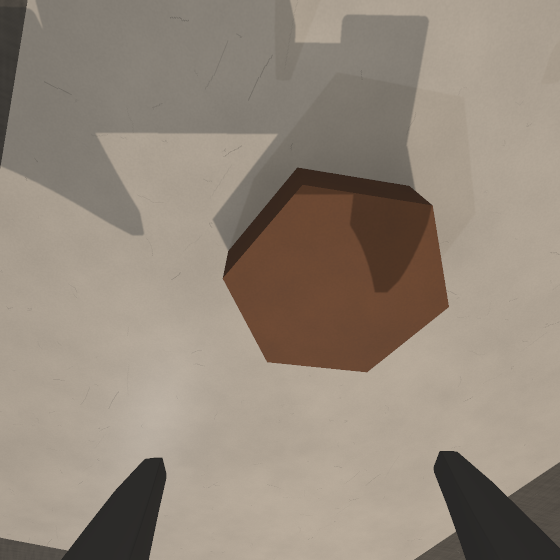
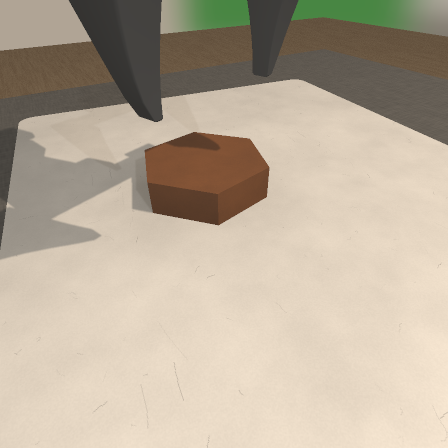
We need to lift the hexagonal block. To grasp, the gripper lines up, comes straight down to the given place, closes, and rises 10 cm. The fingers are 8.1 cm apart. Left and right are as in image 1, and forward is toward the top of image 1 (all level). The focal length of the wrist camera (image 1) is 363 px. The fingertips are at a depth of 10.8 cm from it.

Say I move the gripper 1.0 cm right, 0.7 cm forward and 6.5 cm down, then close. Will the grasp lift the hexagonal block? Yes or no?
No

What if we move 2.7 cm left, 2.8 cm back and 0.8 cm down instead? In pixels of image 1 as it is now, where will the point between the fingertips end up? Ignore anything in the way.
[221, 492]

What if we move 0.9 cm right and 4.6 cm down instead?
[315, 355]

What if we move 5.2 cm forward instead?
[309, 322]

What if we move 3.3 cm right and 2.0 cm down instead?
[390, 406]

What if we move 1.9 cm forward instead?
[304, 420]

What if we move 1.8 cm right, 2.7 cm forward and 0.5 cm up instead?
[380, 415]
